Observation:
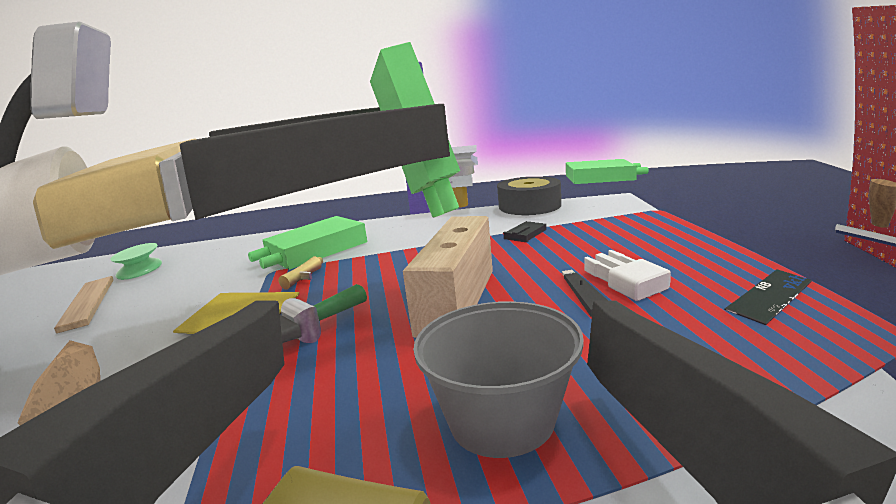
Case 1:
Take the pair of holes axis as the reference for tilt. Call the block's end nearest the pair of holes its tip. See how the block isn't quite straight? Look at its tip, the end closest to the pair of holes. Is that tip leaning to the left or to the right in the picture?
Right
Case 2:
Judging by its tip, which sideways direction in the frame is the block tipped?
Right
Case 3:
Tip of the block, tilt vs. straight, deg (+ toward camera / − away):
15°
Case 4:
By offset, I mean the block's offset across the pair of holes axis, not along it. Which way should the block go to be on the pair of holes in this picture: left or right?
right
